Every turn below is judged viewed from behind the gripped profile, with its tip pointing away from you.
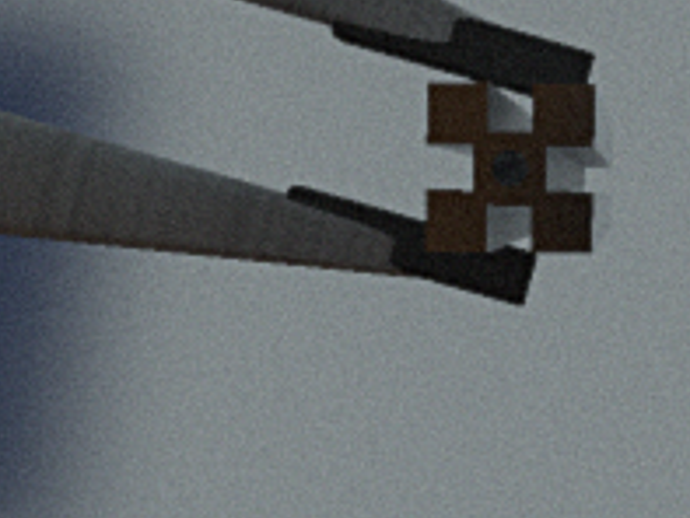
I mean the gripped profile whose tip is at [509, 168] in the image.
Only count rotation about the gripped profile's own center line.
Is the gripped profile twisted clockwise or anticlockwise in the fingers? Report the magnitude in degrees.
clockwise, 15°

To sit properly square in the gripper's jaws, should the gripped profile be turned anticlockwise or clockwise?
anticlockwise
